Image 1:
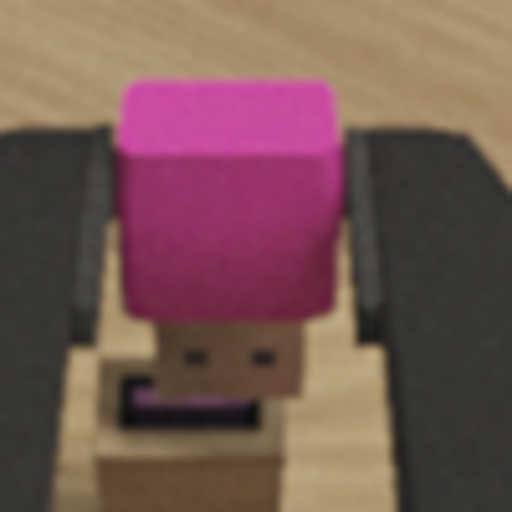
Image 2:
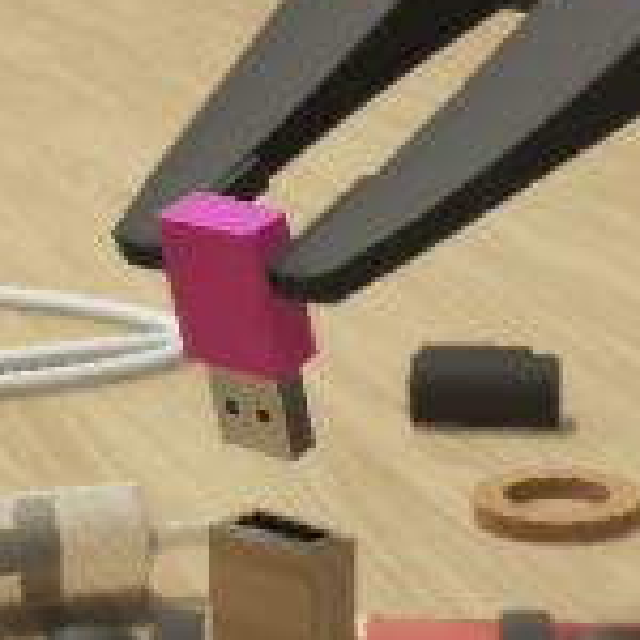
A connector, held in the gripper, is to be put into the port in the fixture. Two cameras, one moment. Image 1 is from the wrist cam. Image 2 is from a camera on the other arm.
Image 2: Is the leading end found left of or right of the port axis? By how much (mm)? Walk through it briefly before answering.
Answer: Leading end at (268,444), port at (281,528)
Gap along the axis ≈ 9.5 mm
Pushed straight in, it lands at (270,518)
Its miss has a component of 10.4 px left
Scale that way ≈ 8.25 px/mm
Offset = 10.4 / 8.25 = 1.3 mm
Answer: Left, 1.3 mm
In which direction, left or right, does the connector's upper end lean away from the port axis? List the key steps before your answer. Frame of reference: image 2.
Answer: Leading end at (268,444)
30 mm back along its center line: (222,217)
If it were straight, that would be at (262,200)
The difference has a component of 40.5 px left
At about 8.63 px/mm, that's 40.5 / 8.63 = 4.7 mm
Its upper end leans asin(4.7 / 30) = 9° that way, so its leading end points right
Answer: Left
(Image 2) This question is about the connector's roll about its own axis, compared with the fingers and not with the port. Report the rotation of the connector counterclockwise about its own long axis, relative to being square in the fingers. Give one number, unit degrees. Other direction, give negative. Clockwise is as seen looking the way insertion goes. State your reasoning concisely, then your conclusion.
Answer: Across its leading end, its midline runs from (256,453) to (281,436)
Square in the fingers, that would run from (256,453) to (281,436)
So it's rolled about 0°
Answer: 0
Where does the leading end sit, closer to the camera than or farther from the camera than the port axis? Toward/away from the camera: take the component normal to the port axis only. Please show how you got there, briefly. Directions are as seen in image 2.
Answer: Image 2: leading end at (268,444), port at (281,528)
Image 1: leading end at (230,377), port at (191,402)
Let g be the gap along the axis, d the offset away from image 2's camera, and s the offset to the right in image 2
s ≈ -1.3 mm
In image 2 it looks 10.1 mm out along the axis: 0.94 g + 0.33 d = 10.1
In image 1 it looks 1.7 mm out along the axis: 0.36 g - 0.7 d - 0.62 s = 1.7
Solving: g = 9.5 mm, d = 3.6 mm
Answer: Farther
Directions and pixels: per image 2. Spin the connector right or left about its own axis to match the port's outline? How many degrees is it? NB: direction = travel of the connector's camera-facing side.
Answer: 0 deg
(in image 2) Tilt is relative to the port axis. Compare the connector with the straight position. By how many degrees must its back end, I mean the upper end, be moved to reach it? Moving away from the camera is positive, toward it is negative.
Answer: +11°
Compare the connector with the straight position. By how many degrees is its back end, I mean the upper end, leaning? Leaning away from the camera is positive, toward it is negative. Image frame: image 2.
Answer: -11°
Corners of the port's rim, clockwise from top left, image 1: (118,374), (264,373), (264,431), (115,432)
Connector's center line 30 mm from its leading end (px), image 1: (228,121)
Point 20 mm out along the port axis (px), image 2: (277,368)
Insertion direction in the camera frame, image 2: [0.01, 0.95, 0.30]
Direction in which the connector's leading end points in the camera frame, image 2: [0.16, 0.87, 0.47]
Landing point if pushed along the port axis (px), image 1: (230,420)
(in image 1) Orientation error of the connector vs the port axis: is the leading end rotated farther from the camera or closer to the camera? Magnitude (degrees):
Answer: Closer, 14 deg
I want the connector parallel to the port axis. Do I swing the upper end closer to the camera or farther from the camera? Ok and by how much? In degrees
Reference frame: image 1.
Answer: Closer, 14 deg
